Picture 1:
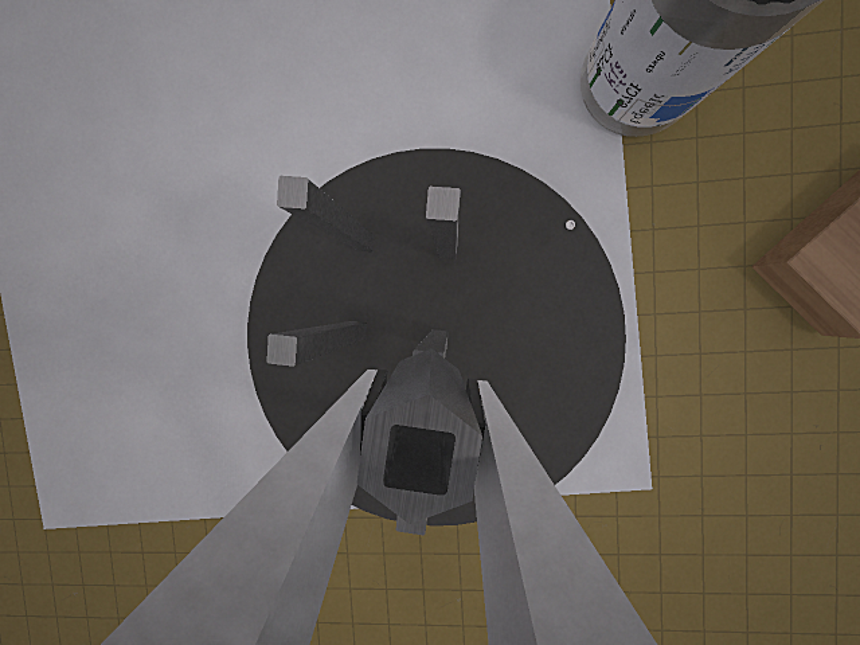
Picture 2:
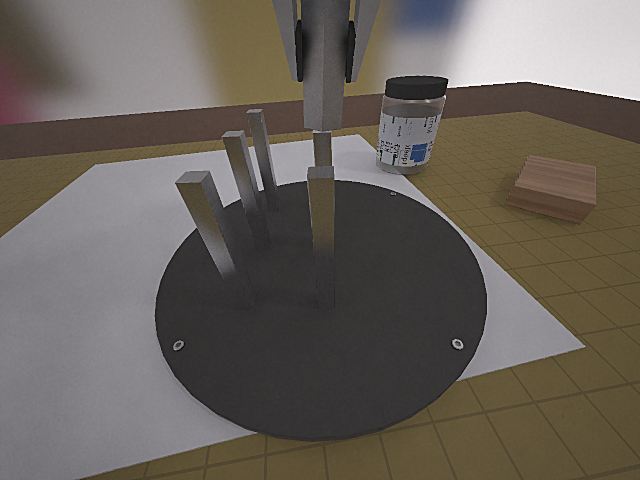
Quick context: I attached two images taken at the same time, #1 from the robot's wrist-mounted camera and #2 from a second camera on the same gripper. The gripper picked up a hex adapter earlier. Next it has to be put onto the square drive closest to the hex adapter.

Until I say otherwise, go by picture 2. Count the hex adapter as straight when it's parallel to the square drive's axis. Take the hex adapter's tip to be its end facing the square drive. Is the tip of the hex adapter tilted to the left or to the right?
The tip is tilted to the left.
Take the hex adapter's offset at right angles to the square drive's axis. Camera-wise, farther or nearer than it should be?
Nearer
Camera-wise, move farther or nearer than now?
Farther
